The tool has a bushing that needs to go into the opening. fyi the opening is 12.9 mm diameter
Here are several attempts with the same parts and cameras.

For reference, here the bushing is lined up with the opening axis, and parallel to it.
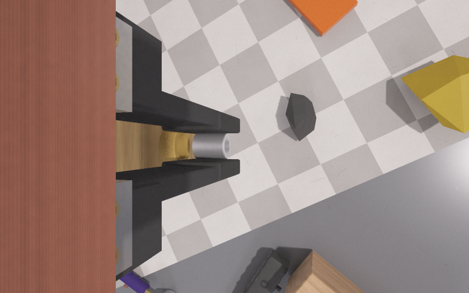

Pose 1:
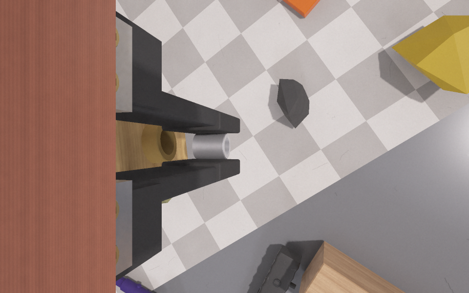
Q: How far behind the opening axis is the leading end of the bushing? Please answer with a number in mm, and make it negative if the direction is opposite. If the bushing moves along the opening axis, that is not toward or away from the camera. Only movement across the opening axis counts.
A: +9

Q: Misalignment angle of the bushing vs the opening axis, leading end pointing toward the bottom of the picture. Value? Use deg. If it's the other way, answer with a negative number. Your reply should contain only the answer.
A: -7

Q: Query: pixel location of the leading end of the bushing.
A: [197, 146]
